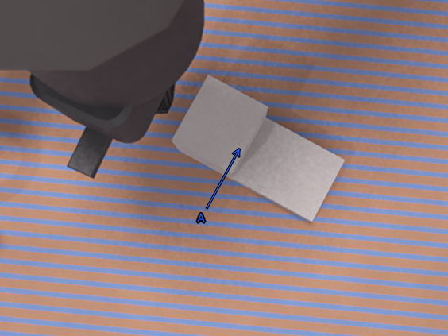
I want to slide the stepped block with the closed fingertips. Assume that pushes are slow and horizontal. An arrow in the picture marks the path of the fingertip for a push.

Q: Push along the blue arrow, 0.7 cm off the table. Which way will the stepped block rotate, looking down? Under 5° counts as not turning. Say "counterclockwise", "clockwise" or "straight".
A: straight
